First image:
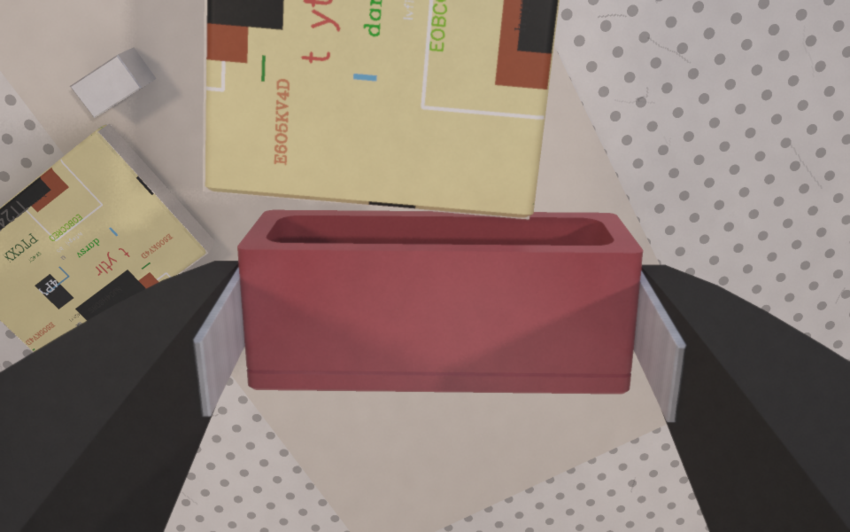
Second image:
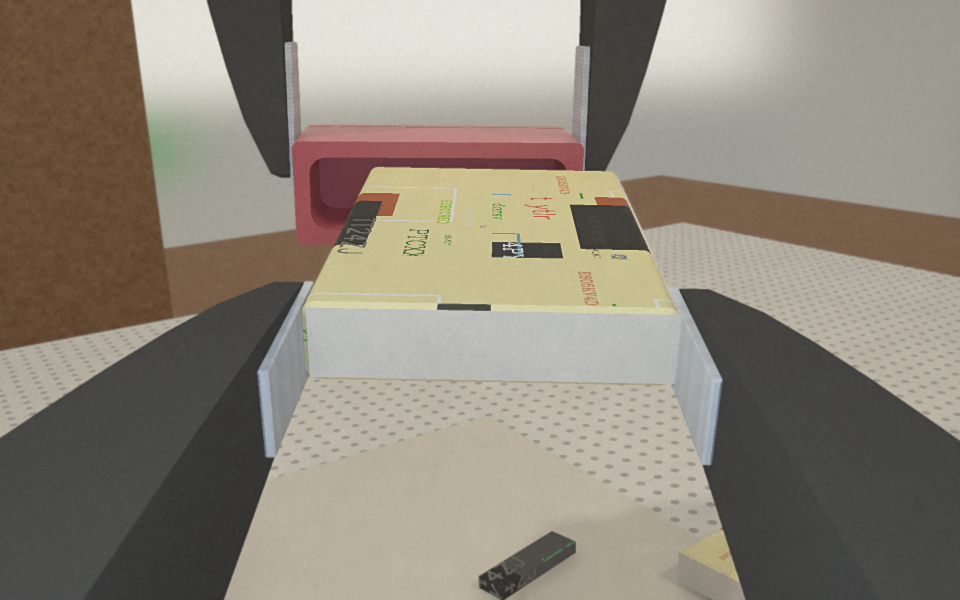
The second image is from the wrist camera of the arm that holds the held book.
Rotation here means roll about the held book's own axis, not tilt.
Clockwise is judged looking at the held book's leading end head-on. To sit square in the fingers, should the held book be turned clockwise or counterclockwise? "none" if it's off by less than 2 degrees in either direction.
none
